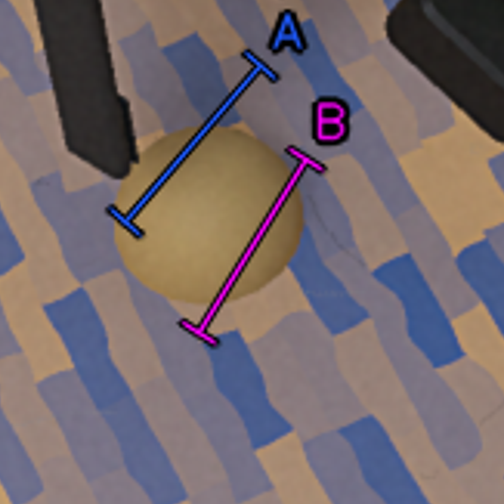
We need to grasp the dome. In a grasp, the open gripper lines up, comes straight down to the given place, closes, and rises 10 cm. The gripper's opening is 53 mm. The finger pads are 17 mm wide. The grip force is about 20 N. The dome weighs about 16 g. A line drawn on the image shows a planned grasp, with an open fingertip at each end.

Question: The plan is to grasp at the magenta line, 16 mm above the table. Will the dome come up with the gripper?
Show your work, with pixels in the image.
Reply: Open fingertips: (199, 332) and (306, 159)
Way in: clear.
The fingers overlap it by 5 mm from their tips.
They meet a corner or a slope.
That's too steep for friction to hold.
Answer: No
